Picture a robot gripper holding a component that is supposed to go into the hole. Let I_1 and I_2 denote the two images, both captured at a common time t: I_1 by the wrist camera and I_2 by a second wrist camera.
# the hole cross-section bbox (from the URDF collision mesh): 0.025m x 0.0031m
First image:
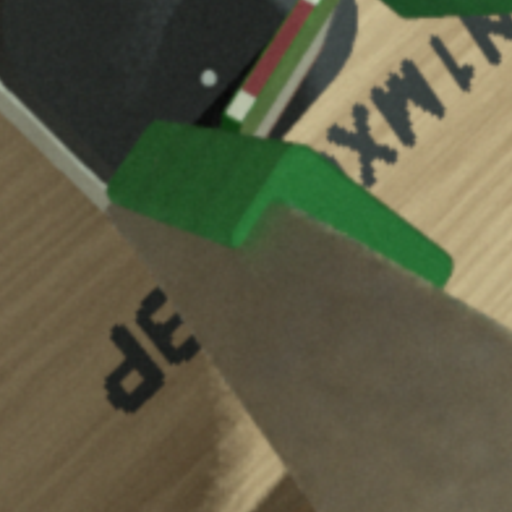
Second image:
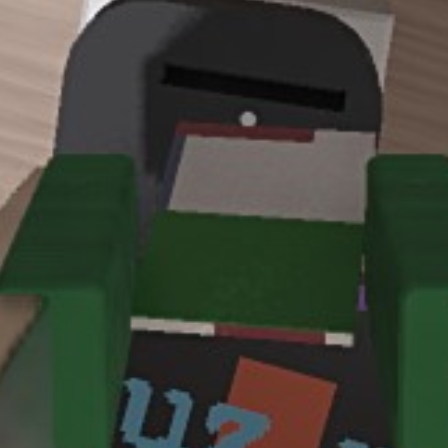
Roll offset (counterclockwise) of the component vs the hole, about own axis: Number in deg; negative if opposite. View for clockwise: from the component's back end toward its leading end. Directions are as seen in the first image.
+8

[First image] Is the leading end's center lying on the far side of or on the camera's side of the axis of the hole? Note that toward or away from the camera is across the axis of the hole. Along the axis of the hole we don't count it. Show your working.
The first image: leading end at [266, 120], hole at [228, 100]
The second image: leading end at [276, 133], hole at [253, 87]
Let g be the gap along the axis, d the offset away from the first image's camera, and s the offset downward in the first image
s ≈ 2.3 mm
In the first image it looks 4.8 mm out along the axis: 0.38 g + 0.92 d - 0.02 s = 4.8
In the second image it looks 4.9 mm out along the axis: 0.21 g - 0.72 d - 0.66 s = 4.9
Solving: g = 20.1 mm, d = -3.0 mm
=> camera's side

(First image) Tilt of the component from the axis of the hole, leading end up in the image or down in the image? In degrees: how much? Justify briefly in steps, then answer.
Leading end at [266, 120]
30 mm back along its center line: [293, 29]
If it were straight, that would be at [387, 130]
The difference has a component of 94.4 px up in the image
At about 9.85 px/mm, that's 94.4 / 9.85 = 9.6 mm
Its back end leans asin(9.6 / 30) = 19° that way, so its leading end points down in the image
=> 19° down

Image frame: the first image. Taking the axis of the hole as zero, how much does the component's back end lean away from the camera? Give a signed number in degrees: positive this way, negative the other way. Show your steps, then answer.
Leading end at [266, 120]
30 mm back along its center line: [293, 29]
If it were straight, that would be at [387, 130]
The difference has a component of 85.6 px towards the camera
At about 8.75 px/mm, that's 85.6 / 8.75 = 9.8 mm
Its back end leans asin(9.8 / 30) = 19° that way, so its leading end points away from the camera
=> -19
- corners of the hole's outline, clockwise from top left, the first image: [279, 27], [294, 43], [175, 175], [160, 160]
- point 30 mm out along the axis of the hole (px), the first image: [327, 105]
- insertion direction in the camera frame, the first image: [-0.45, 0.03, 0.89]
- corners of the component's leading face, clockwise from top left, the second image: [178, 120], [375, 132], [375, 145], [179, 134]
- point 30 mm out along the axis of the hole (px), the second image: [242, 141]
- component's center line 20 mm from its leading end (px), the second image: [254, 249]
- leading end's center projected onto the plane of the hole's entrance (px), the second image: [279, 97]
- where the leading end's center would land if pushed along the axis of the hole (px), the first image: [206, 116]
